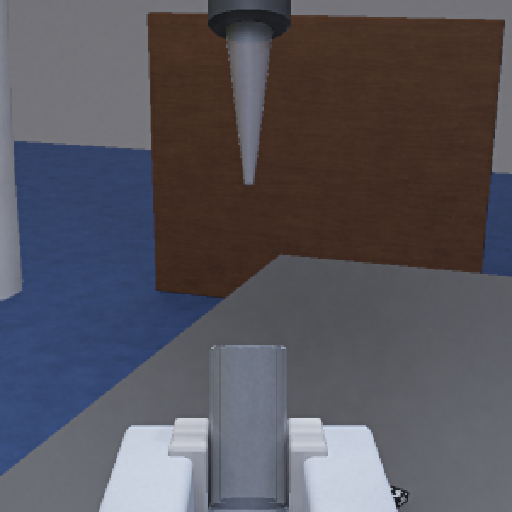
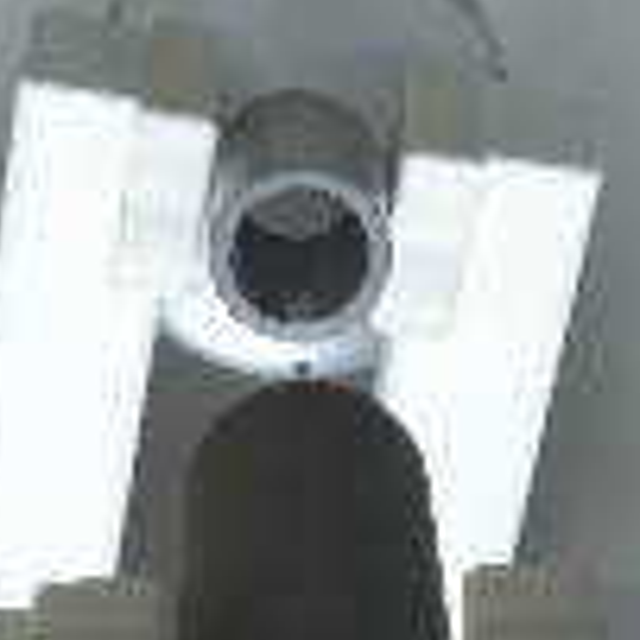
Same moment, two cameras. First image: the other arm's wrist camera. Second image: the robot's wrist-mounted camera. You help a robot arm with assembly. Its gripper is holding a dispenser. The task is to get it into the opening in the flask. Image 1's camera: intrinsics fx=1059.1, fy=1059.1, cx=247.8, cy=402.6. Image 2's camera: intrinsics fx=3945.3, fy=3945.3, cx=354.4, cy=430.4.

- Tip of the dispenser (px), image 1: [249, 184]
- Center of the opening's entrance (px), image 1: [248, 347]
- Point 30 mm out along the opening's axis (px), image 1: [248, 184]
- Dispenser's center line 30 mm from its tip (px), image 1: [249, 20]
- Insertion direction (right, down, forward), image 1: [0.00, 1.00, 0.01]
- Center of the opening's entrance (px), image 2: [300, 256]
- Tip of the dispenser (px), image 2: [303, 372]
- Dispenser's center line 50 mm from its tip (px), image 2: [312, 607]
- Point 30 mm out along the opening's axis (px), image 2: [303, 361]
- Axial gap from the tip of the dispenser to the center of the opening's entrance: 30 mm
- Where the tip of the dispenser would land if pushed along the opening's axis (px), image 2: [300, 267]
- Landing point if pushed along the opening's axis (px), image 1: [249, 346]
